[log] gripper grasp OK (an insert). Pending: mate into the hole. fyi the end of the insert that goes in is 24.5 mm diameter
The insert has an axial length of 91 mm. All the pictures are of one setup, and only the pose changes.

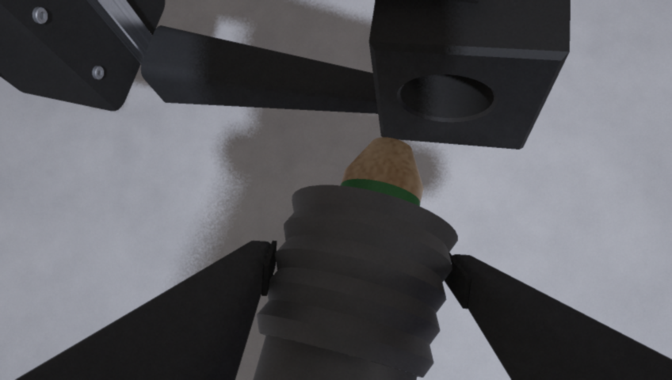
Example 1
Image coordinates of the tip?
(392, 146)

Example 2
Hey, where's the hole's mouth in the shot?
(445, 100)

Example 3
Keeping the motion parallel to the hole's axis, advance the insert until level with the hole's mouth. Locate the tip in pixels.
(396, 115)

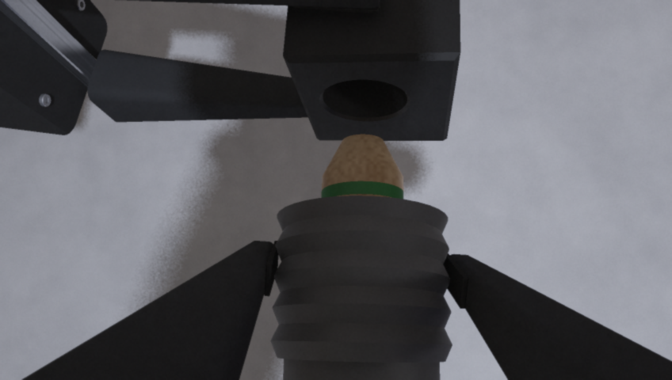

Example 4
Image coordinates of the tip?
(362, 142)

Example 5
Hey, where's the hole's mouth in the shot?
(364, 102)

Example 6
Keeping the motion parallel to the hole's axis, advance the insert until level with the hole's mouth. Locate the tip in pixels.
(364, 102)

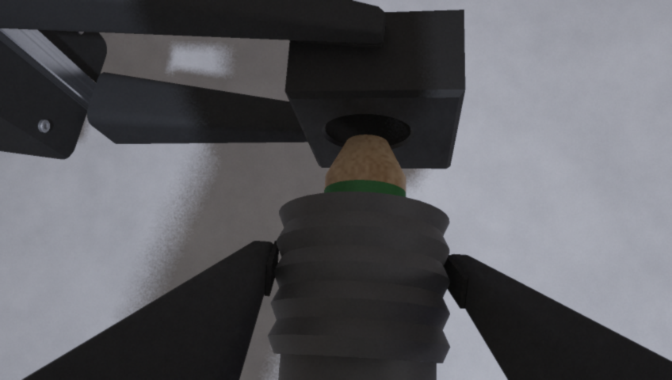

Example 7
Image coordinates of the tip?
(367, 143)

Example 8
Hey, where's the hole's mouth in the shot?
(367, 134)

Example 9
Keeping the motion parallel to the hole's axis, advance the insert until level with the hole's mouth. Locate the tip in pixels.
(367, 134)

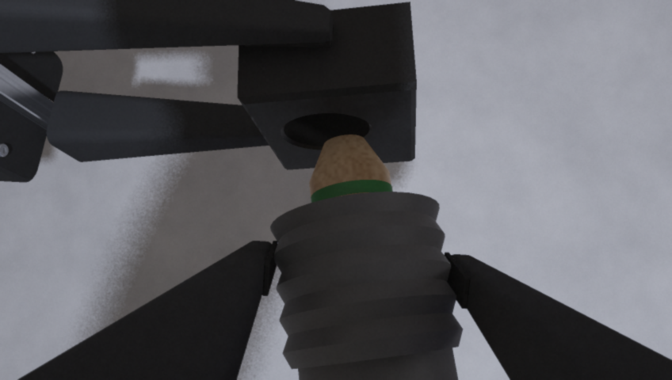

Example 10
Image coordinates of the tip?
(344, 143)

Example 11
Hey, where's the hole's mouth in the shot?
(326, 133)

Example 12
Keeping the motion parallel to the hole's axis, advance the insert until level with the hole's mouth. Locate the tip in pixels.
(343, 132)

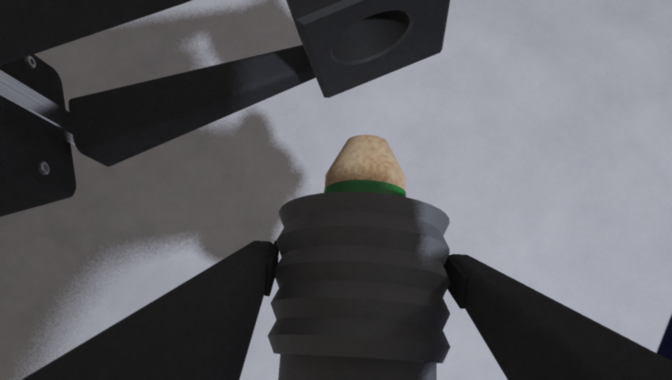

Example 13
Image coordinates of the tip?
(367, 143)

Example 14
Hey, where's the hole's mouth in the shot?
(372, 39)

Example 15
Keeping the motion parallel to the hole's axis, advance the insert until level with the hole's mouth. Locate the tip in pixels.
(331, 56)

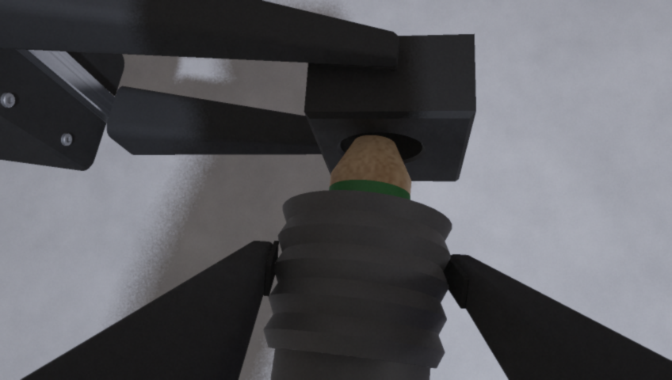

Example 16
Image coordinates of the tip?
(374, 143)

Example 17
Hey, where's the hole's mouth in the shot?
(380, 150)

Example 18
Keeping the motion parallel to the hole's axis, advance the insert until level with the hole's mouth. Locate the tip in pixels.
(374, 139)

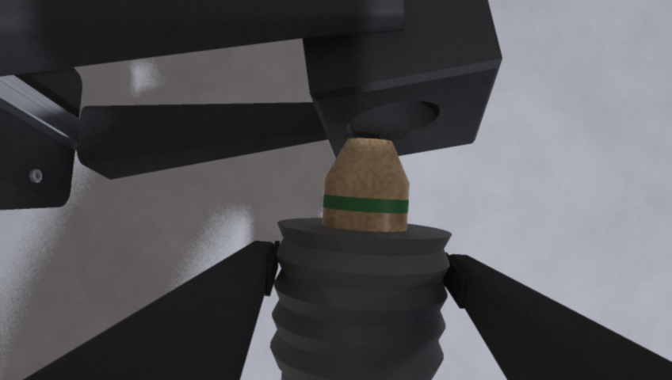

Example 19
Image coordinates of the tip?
(369, 140)

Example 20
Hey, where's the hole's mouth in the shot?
(395, 122)

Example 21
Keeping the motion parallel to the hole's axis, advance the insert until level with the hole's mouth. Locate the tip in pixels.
(367, 124)
